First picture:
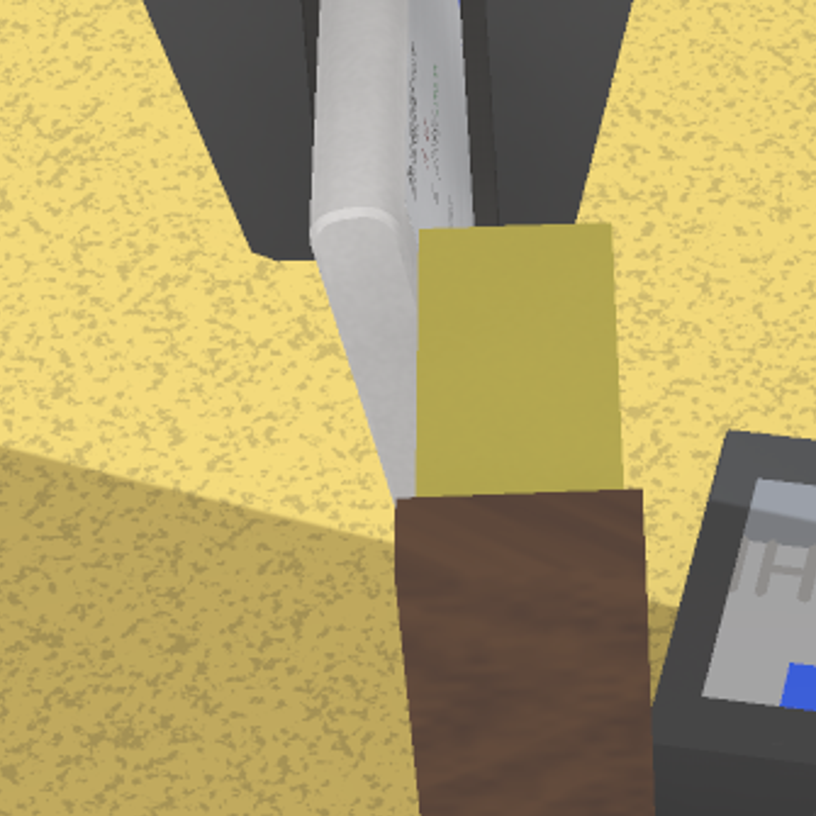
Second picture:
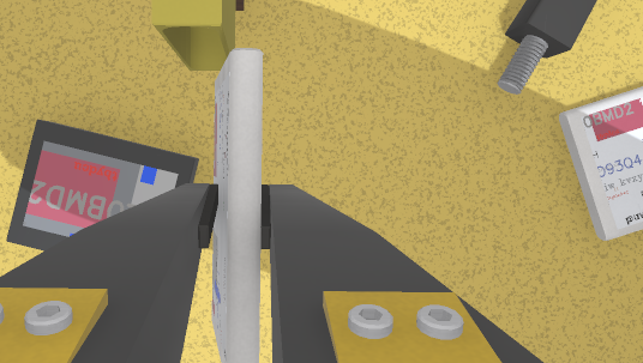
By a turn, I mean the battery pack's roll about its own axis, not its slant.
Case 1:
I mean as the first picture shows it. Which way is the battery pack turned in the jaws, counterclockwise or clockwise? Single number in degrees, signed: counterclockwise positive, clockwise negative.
9
